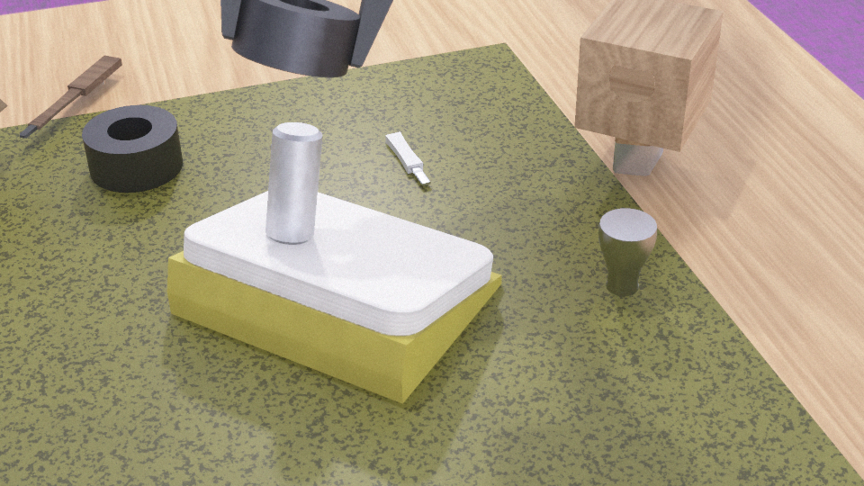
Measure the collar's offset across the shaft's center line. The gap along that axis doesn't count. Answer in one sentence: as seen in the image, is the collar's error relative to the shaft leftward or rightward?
Its error is leftward.

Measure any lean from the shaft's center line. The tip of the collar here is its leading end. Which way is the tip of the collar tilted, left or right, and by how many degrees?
Left, 7.8 degrees

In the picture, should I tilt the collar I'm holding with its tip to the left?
No

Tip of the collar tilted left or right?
Left

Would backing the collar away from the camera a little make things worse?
No

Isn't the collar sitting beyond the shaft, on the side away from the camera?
No

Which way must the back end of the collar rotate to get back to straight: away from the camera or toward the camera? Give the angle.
Toward the camera, 3.6°
